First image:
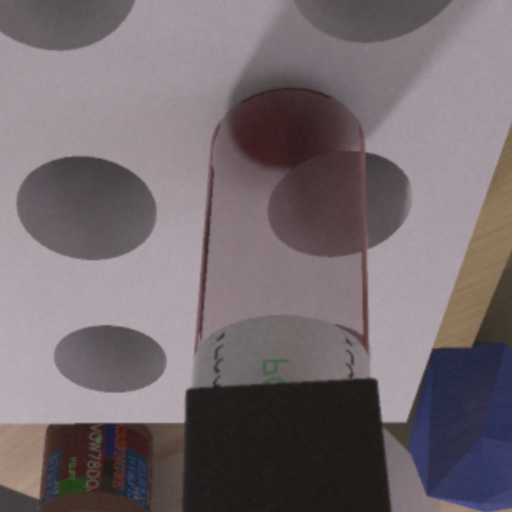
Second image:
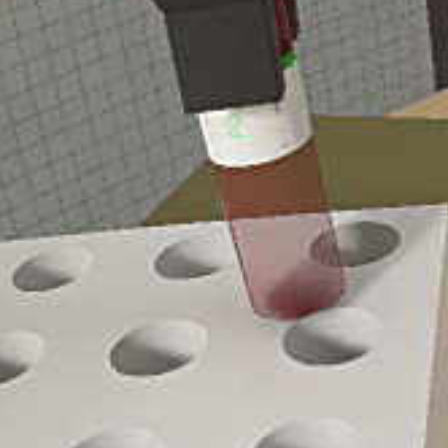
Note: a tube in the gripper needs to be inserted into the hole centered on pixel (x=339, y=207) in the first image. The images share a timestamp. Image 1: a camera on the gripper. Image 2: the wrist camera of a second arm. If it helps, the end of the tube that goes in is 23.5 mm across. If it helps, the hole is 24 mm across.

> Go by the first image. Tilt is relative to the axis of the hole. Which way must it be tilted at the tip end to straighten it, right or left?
left
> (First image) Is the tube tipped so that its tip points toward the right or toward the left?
Its tip points toward the right.
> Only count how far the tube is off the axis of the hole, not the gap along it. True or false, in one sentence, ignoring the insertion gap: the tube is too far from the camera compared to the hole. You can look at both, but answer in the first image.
False, it is not too far from the camera.
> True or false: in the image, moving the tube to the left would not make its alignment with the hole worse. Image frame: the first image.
False
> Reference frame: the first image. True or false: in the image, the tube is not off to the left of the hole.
False
